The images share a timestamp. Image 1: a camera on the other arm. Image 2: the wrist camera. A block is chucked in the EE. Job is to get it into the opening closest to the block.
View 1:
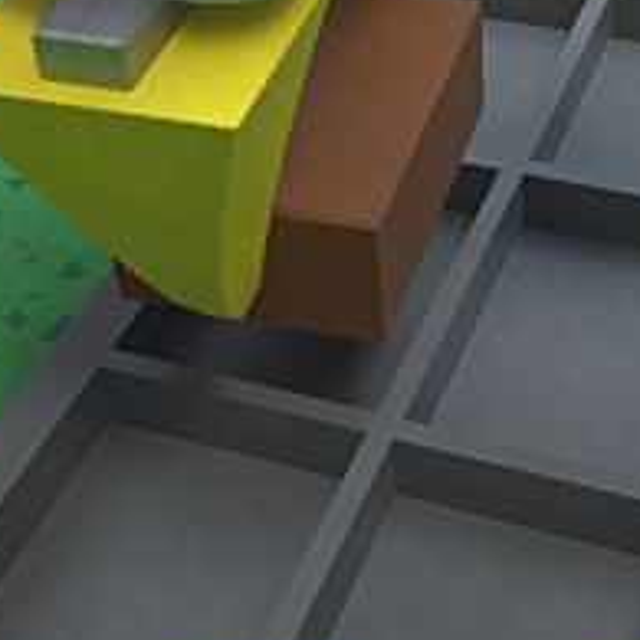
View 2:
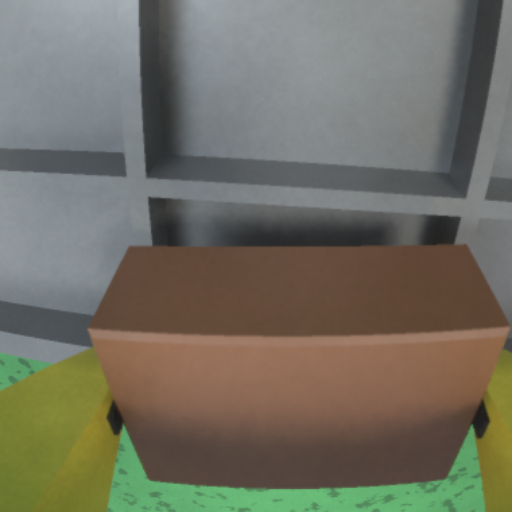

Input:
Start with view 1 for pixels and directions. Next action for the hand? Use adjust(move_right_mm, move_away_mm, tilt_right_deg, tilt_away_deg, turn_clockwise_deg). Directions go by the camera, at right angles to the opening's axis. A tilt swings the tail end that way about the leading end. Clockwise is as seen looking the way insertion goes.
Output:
adjust(-0.3, 0.1, 1, 1, 4)
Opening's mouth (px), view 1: (318, 253)
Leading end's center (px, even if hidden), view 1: (315, 200)
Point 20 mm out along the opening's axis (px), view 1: (308, 145)
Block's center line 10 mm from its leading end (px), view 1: (309, 146)
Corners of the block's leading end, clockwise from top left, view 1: (261, 85), (477, 114), (382, 342), (129, 299)
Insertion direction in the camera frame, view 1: [0.03, 0.80, 0.60]
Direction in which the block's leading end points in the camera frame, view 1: [0.04, 0.79, 0.61]
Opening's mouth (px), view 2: (298, 298)
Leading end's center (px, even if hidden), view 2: (298, 333)
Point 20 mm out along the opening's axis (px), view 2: (297, 377)
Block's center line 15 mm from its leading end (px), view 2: (298, 401)
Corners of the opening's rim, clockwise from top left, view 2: (147, 196), (461, 216), (415, 371), (166, 357)
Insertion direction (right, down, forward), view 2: [0.03, -0.46, 0.89]
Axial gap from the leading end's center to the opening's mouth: 10.1 mm
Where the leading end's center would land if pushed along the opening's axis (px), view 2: (298, 297)
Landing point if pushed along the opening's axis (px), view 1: (320, 253)
